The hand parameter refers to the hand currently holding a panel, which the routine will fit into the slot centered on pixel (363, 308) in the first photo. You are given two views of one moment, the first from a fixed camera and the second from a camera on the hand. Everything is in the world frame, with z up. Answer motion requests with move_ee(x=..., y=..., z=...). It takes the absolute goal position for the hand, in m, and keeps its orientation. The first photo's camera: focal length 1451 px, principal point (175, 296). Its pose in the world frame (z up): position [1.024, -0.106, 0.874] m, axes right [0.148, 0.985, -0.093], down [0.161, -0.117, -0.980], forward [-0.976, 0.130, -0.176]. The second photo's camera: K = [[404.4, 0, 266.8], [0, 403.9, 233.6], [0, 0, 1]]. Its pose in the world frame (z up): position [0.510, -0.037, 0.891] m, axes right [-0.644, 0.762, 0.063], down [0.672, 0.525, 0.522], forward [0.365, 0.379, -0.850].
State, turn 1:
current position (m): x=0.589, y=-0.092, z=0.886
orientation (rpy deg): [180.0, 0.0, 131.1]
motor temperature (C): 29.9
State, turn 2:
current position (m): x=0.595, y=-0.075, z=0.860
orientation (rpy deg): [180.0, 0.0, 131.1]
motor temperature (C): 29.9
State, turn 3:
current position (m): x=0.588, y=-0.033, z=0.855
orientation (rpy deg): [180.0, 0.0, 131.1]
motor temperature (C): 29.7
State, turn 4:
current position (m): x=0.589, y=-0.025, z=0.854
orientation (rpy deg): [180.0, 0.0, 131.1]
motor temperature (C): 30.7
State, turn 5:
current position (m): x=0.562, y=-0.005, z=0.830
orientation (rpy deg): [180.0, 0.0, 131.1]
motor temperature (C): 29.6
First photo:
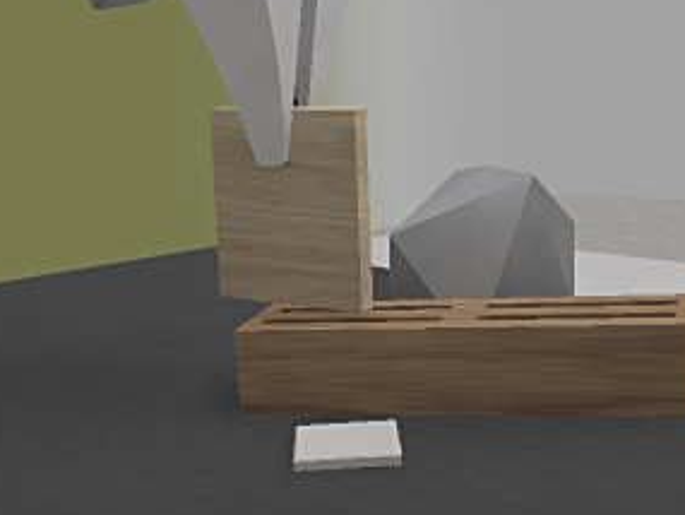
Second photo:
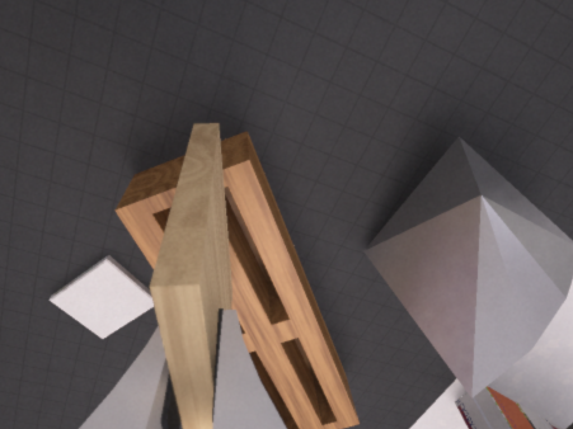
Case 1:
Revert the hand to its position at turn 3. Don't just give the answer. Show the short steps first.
Now at x=0.562, y=-0.005, z=0.830
Move by x=0.026, y=-0.028, z=0.025
x: 0.562 + 0.026 = 0.588
y: -0.005 - 0.028 = -0.033
z: 0.830 + 0.025 = 0.855
Answer: move_ee(x=0.588, y=-0.033, z=0.855)
